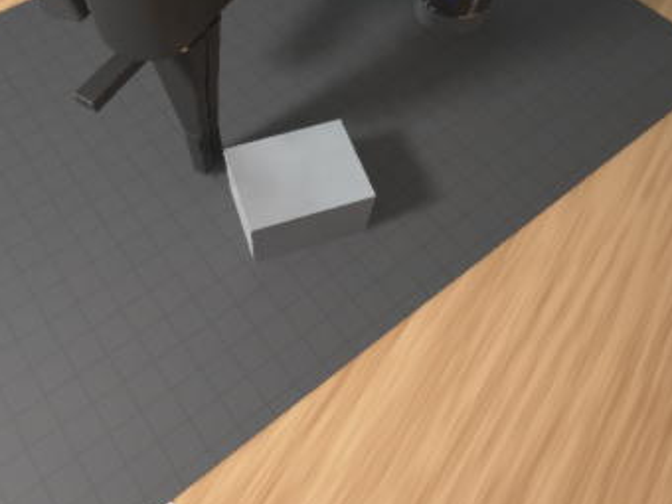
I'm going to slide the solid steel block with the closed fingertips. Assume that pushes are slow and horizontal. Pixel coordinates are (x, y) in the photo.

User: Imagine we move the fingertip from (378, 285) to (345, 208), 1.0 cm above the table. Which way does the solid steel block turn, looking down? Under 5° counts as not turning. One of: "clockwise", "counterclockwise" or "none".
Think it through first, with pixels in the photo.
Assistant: In the photo, it goes mostly up.
The center of mass is at (297, 191). Projected to the push's height, it's at (296, 201).
The push's line passes right of the center of mass.
Pushing up, right of the center of mass, turns it counterclockwise.
Answer: counterclockwise
